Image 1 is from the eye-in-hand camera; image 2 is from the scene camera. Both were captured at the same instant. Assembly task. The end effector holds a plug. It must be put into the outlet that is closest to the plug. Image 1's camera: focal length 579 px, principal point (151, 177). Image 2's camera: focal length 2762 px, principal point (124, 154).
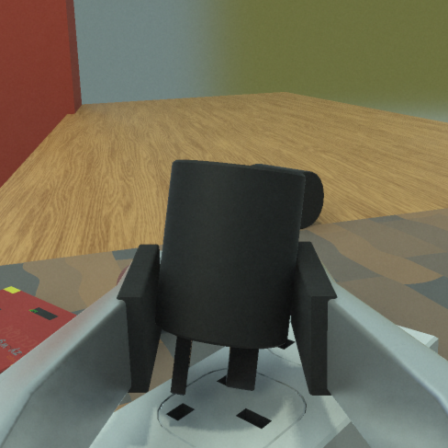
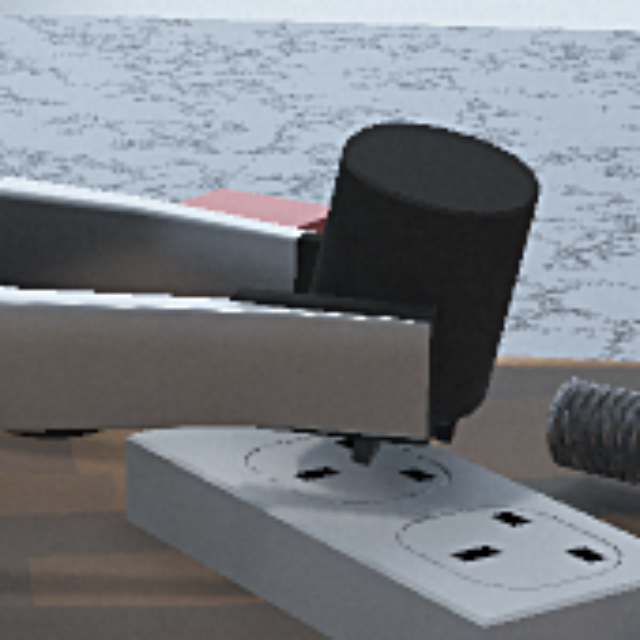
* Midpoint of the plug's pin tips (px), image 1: (213, 383)
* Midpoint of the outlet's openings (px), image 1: (231, 407)
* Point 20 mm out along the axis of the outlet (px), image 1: (229, 341)
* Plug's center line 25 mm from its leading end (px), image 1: (223, 296)
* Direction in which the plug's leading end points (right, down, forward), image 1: [-0.12, 0.99, -0.01]
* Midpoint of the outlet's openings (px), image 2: (346, 467)
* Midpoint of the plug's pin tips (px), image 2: (374, 439)
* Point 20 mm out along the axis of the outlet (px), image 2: (348, 372)
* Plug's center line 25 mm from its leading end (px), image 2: (400, 333)
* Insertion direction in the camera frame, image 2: [0.00, 0.97, 0.22]
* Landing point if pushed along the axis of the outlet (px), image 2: (374, 462)
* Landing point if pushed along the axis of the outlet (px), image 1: (214, 398)

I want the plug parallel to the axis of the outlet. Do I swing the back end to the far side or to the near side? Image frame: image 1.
Near side

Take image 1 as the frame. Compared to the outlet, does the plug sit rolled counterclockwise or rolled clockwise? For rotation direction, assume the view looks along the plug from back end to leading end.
Counterclockwise

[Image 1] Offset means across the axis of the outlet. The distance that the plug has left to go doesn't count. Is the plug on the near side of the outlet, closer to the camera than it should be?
No

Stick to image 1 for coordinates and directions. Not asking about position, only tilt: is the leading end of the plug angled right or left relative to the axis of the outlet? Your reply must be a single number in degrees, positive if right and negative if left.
-9
